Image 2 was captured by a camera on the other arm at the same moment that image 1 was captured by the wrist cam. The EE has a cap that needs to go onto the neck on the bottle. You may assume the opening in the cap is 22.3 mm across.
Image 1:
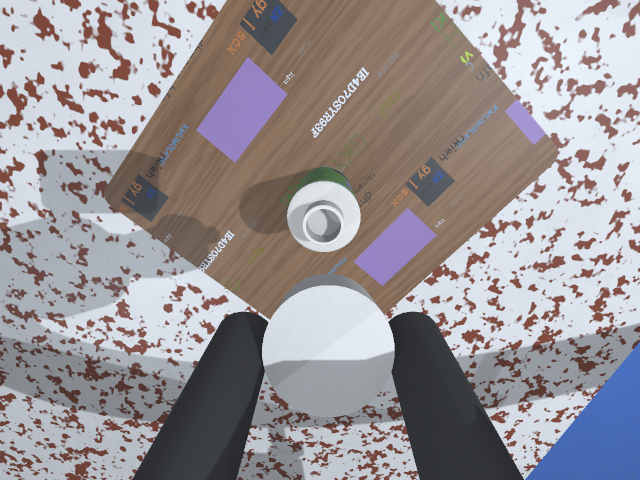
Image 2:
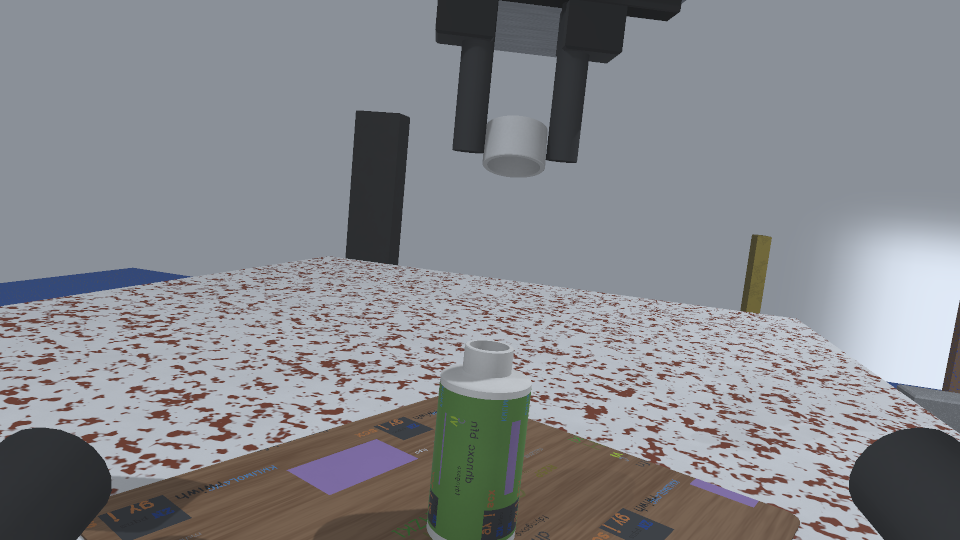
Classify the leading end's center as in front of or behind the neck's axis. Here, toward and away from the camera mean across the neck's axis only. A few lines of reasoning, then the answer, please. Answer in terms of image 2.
Image 2: leading end at (513, 166), neck at (489, 345)
Image 1: leading end at (327, 324), neck at (323, 226)
Let g be the gap along the axis, d the offset away from image 2's camera, and s the offset to the right in image 2
s ≈ 2.4 mm
In image 2 it looks 75.1 mm out along the axis: 0.97 g + 0.24 d = 75.1
In image 1 it looks 25.1 mm out along the axis: 0.3 g - 0.95 d + 0.06 s = 25.1
Solving: g = 77.8 mm, d = -1.7 mm
=> in front

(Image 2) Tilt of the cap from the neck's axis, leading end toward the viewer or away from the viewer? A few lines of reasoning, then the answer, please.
If it were straight, the cap would be seen about 93° from end-on
It's seen about 111° from end-on
Its back end leans 111 - 93 = 18° away from the viewer, so its leading end points toward the viewer
=> toward
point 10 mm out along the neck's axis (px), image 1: (323, 232)
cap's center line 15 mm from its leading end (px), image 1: (328, 347)
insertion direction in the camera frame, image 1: [0.00, -0.33, 0.94]
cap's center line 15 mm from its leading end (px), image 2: (516, 133)
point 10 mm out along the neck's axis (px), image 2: (491, 323)
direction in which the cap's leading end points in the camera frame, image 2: [-0.09, 0.98, -0.20]
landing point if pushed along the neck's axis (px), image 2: (494, 347)
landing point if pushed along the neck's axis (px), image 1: (327, 229)
